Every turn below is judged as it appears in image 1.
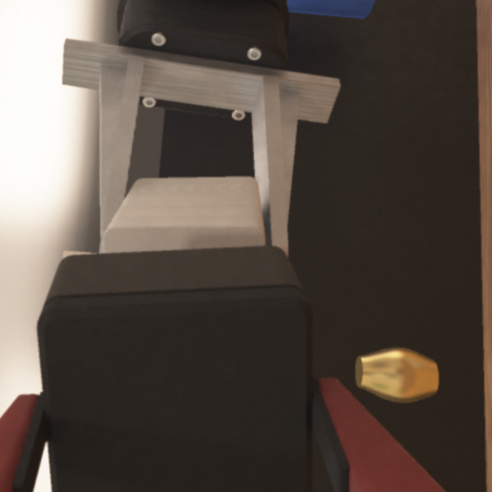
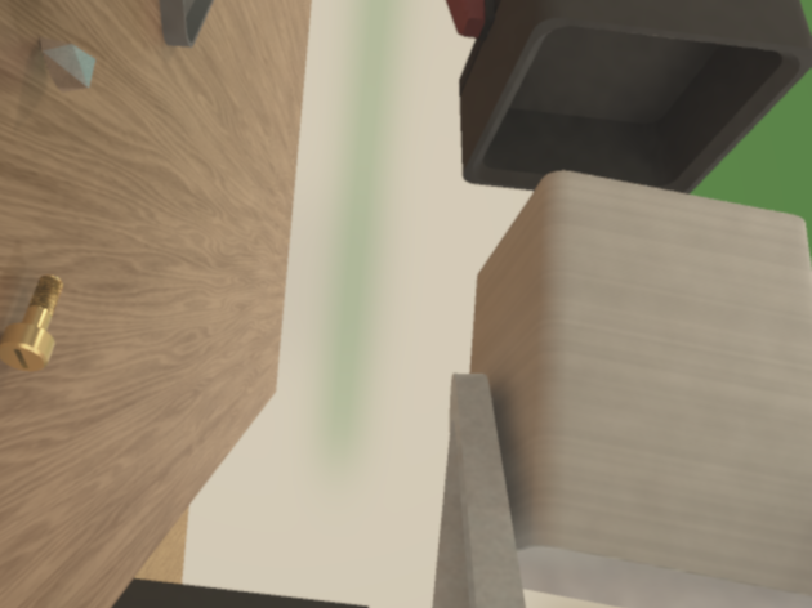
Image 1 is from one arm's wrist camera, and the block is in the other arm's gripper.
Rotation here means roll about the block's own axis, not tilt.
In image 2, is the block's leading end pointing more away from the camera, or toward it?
Away
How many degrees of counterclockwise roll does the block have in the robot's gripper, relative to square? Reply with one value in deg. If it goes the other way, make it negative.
10.4
